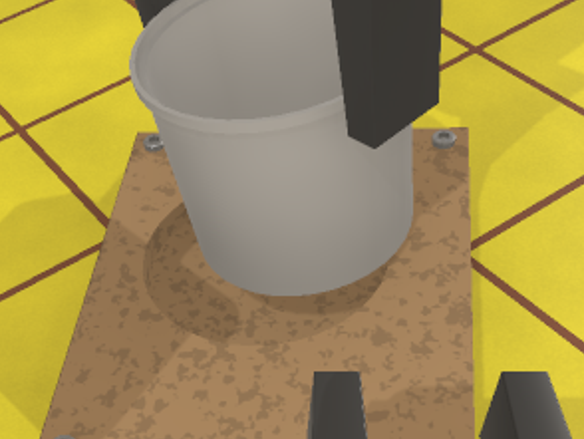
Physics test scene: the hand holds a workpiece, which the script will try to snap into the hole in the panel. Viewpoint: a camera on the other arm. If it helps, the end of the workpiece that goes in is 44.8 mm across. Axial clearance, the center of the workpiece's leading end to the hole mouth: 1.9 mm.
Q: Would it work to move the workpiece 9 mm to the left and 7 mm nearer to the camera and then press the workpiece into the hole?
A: No. Swing the workpiece's rear end 4 degrees to the right, pivoting on its lower end. Then make that move, and push it straight in.
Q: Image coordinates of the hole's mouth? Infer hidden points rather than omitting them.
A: (264, 252)
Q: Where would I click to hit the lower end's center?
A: (303, 219)
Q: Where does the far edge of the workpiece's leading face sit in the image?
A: (296, 154)
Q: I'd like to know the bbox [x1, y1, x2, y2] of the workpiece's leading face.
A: [199, 152, 412, 295]
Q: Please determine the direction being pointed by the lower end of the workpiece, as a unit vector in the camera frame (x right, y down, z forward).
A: [0.20, 0.64, 0.74]
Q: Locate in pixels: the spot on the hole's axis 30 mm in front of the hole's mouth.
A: (249, 132)
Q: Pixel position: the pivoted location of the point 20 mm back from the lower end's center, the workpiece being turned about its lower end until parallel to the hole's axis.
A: (297, 140)
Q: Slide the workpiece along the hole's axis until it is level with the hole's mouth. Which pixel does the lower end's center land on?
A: (304, 226)
